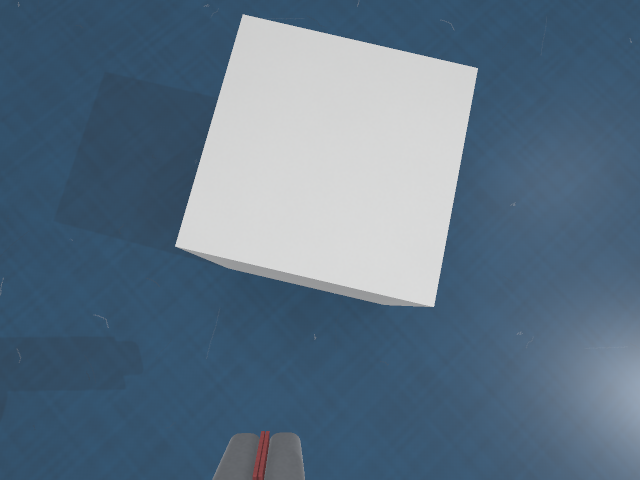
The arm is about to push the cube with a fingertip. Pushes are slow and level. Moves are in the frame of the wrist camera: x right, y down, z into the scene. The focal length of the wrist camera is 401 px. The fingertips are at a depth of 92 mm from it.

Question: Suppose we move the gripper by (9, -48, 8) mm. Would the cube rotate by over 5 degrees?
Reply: No

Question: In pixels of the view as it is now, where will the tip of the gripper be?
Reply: (307, 242)

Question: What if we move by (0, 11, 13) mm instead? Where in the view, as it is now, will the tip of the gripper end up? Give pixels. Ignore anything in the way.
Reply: (272, 468)

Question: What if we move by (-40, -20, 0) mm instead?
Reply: (90, 365)

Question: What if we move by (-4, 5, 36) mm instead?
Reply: (267, 409)

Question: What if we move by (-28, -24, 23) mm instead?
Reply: (180, 325)

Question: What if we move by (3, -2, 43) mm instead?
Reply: (292, 379)

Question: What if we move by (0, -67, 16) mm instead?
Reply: (273, 173)
